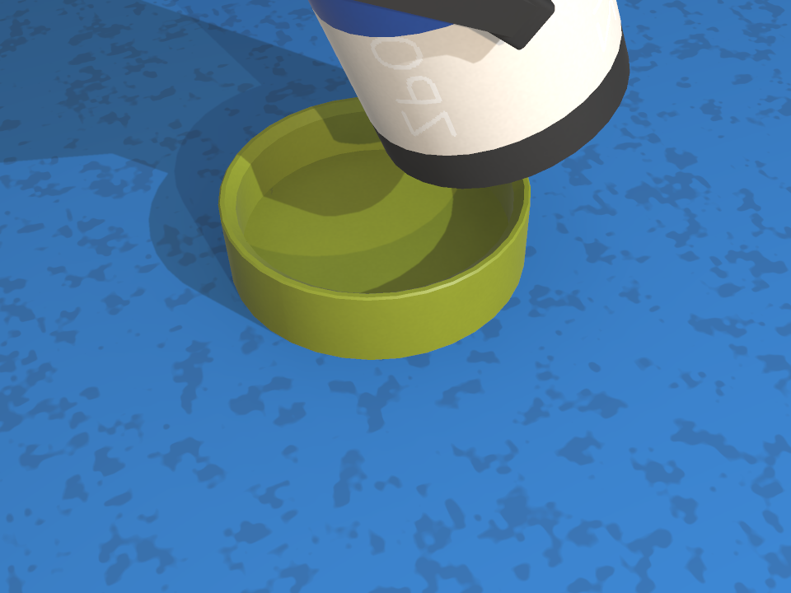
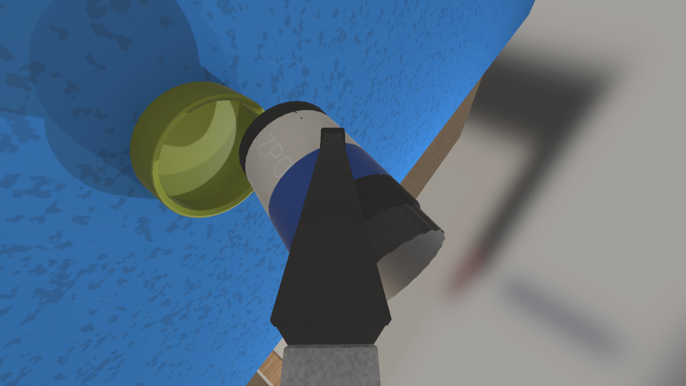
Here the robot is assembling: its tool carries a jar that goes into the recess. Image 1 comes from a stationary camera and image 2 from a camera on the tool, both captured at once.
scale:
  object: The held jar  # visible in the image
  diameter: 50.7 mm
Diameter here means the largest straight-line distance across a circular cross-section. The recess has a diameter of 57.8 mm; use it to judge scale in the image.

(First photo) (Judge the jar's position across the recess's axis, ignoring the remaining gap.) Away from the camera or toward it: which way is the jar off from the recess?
away
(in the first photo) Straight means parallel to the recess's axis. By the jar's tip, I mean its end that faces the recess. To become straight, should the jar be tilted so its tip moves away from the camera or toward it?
It should be tilted so its tip moves toward the camera.
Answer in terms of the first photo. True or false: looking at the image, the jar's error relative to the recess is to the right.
True
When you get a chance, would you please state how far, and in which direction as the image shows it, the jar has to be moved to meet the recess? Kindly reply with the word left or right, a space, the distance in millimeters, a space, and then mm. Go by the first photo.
left 25.9 mm
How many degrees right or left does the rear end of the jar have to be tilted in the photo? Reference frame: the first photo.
19° right.
